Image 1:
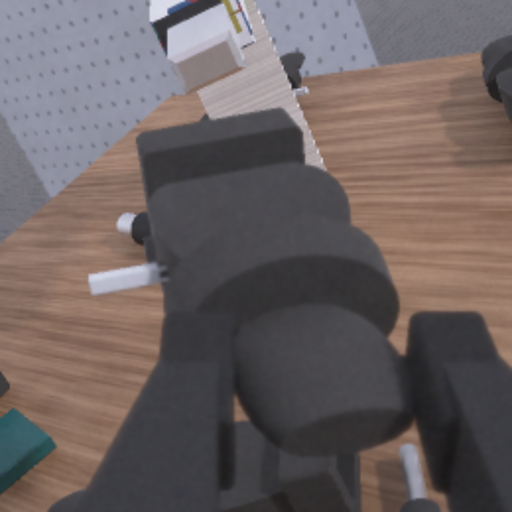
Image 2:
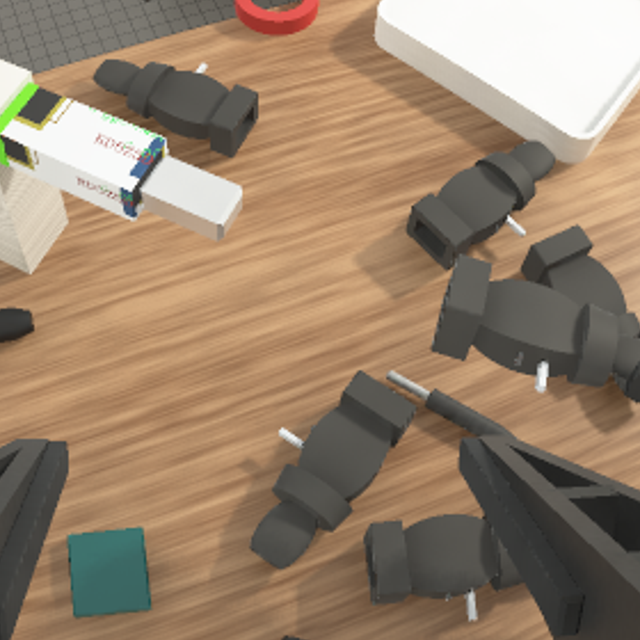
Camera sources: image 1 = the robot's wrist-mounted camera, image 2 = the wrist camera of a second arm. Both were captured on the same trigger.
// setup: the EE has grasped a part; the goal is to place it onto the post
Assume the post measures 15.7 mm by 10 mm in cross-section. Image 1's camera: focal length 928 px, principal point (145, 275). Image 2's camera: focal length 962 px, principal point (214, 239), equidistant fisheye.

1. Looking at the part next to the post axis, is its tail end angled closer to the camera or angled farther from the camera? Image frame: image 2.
Farther
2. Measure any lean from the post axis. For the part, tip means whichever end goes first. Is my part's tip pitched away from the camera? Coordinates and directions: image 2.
No.
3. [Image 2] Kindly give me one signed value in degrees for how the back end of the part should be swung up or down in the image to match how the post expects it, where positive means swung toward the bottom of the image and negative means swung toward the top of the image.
+7°
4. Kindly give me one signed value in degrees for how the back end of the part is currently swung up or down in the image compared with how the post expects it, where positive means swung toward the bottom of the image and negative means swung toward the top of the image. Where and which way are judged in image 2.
-7°
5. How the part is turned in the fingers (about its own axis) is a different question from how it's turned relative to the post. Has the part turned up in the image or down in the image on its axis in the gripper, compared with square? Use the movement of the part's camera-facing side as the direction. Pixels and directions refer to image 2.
Down
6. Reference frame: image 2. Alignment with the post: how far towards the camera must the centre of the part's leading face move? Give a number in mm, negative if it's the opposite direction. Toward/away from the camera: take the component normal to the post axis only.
-2
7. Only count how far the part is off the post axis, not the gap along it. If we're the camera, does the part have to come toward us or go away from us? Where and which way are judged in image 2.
away from us
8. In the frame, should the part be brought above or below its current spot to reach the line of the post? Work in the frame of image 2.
Below
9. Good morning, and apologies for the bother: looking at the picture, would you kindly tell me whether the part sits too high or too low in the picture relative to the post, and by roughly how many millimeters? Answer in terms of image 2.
Too high, by 1 mm
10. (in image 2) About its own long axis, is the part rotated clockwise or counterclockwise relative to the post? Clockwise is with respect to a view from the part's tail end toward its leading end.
Clockwise
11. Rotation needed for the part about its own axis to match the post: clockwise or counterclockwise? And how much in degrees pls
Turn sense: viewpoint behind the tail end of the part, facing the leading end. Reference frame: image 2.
17 degrees counterclockwise
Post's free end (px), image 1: (207, 65)
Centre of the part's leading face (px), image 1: (217, 174)
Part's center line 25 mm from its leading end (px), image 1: (247, 234)
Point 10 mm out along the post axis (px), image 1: (209, 78)
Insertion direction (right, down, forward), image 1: [0.02, -0.49, 0.87]
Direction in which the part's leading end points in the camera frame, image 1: [-0.10, -0.44, 0.89]
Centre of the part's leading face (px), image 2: (444, 301)
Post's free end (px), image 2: (233, 215)
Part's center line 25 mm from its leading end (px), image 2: (525, 326)
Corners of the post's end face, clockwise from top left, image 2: (242, 194), (242, 207), (223, 237), (223, 224)
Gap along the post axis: 70 mm
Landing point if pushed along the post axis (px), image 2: (233, 210)
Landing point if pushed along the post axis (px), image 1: (202, 54)
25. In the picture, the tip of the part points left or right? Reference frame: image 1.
left
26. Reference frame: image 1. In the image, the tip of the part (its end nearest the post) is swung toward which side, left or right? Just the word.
left
